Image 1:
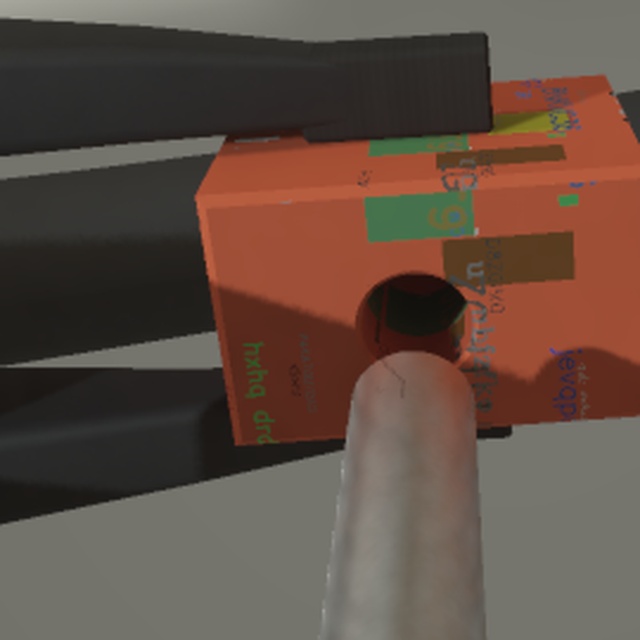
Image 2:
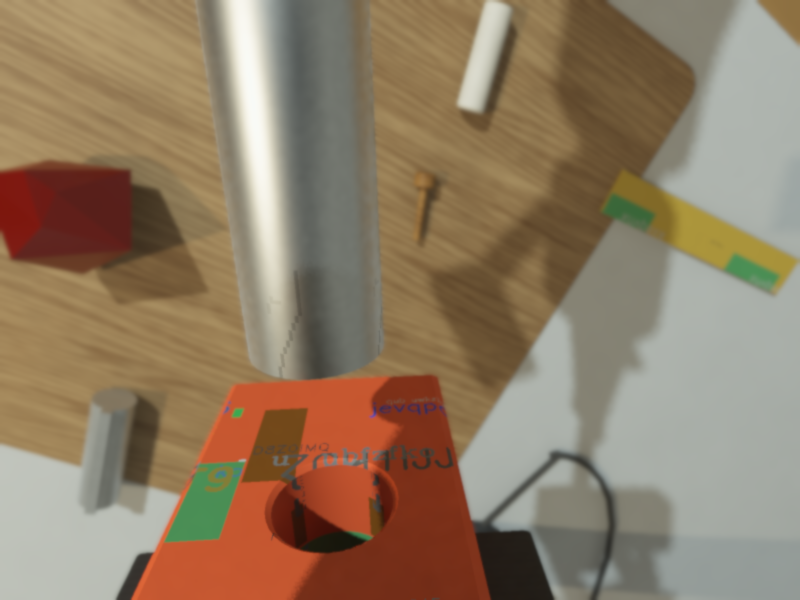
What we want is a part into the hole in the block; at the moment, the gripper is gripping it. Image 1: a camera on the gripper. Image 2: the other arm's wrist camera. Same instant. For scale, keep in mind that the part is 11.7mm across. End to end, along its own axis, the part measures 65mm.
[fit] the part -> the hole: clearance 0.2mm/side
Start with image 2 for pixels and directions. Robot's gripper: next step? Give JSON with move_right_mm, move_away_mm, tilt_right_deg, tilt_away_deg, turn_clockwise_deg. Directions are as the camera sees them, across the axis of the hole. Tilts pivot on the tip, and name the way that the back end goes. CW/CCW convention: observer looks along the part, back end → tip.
{"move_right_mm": 0.0, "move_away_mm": 0.1, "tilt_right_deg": 0, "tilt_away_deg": 0, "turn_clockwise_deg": 0}
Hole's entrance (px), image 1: [416, 327]
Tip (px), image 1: [413, 406]
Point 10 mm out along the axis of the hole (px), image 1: [415, 370]
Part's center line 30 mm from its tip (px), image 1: [404, 610]
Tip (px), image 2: [317, 346]
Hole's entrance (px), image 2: [332, 500]
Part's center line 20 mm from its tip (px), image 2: [294, 102]
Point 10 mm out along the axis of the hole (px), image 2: [324, 415]
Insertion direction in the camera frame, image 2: [0.03, 0.93, 0.38]
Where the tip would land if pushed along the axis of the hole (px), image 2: [332, 500]
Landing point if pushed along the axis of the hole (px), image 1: [416, 327]
